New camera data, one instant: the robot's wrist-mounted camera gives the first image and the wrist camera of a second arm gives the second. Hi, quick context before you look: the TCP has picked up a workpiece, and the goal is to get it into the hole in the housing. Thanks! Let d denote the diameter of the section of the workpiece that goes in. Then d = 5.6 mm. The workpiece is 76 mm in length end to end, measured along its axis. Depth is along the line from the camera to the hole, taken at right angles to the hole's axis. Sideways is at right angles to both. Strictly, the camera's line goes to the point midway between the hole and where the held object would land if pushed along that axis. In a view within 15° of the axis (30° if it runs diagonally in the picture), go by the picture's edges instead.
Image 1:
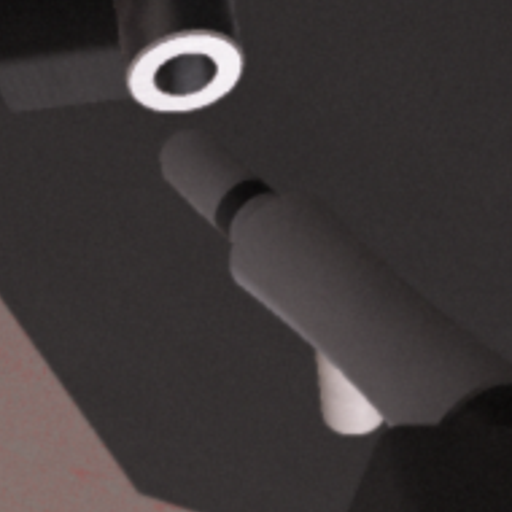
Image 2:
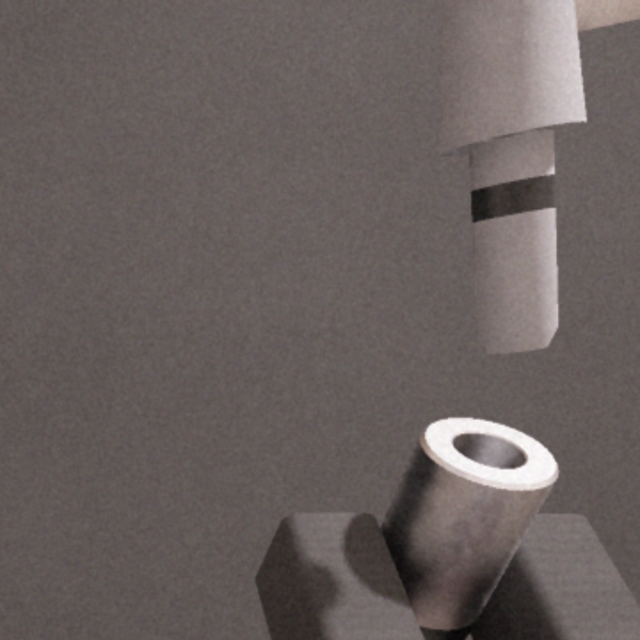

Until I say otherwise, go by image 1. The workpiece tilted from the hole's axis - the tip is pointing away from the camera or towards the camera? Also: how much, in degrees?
15° away
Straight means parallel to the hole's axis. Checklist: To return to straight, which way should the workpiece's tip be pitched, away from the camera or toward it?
The tip should be pitched 15° toward the camera.
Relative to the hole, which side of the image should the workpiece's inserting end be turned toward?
Right
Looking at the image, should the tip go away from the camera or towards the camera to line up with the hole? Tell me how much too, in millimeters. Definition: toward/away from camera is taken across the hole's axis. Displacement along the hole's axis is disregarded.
2.7 mm away
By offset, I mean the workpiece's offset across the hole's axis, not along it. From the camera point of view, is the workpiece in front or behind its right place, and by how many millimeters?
In front, 2.7 mm
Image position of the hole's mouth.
[185, 75]
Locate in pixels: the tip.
[179, 149]
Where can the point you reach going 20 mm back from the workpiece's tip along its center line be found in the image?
[302, 262]
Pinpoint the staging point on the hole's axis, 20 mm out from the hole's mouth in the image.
[214, 243]
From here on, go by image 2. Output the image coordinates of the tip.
[517, 349]
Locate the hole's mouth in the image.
[489, 449]
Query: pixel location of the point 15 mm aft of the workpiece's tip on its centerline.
[511, 160]
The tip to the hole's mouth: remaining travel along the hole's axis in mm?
10.7 mm
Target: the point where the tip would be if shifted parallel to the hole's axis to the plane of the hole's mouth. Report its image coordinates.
[465, 457]
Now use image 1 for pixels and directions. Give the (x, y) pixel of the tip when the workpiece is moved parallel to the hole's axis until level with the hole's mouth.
[164, 61]
